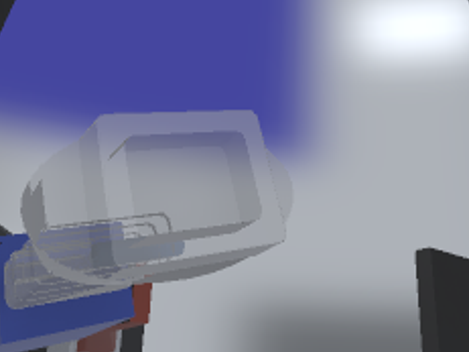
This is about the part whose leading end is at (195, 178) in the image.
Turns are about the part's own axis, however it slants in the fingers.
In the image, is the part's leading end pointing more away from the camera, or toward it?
toward
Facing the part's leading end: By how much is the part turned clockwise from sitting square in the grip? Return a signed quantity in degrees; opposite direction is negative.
-13.2
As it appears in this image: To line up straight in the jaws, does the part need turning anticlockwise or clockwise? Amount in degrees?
13.2° clockwise
